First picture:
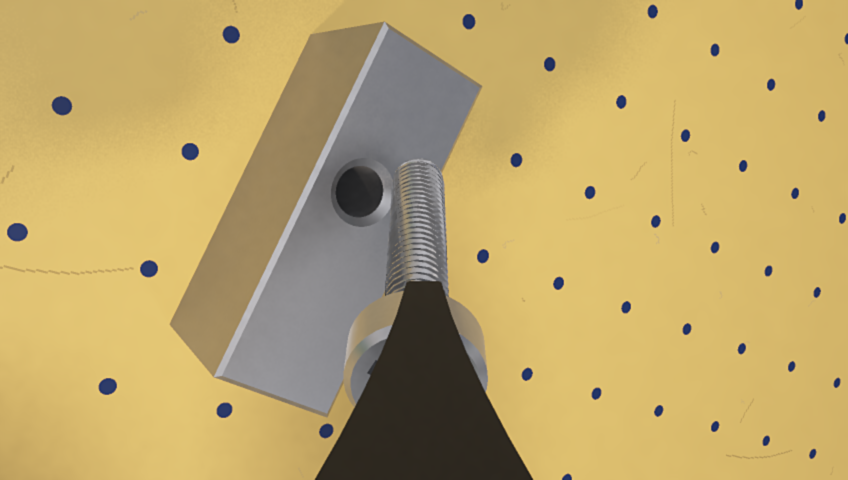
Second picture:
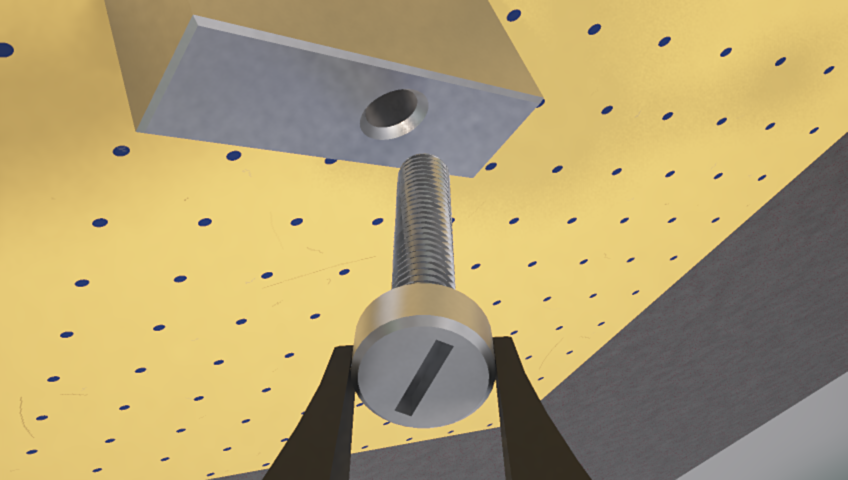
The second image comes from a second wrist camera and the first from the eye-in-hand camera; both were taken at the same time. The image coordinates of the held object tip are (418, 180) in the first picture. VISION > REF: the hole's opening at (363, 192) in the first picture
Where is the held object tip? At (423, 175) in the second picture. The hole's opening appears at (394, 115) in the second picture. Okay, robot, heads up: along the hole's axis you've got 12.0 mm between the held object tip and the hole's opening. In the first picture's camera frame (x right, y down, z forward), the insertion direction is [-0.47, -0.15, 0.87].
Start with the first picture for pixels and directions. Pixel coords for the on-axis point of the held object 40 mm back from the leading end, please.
(417, 275)
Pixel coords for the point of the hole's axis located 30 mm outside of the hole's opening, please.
(421, 207)
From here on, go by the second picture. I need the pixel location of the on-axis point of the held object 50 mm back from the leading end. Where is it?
(423, 300)
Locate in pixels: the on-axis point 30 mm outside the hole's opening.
(441, 220)
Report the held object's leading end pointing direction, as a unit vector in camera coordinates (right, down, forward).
[0.00, -0.51, 0.86]
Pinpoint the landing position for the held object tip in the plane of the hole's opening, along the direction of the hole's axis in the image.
(406, 136)
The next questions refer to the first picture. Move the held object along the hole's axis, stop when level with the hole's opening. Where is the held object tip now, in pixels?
(395, 176)
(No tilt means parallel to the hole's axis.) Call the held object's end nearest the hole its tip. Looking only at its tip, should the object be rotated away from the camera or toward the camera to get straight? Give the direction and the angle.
Toward the camera, 22.0°
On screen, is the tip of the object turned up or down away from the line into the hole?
up
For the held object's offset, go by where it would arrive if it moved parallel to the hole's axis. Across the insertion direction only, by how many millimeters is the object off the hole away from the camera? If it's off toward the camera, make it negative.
+7 mm
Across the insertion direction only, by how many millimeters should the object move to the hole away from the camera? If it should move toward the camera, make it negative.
-7 mm
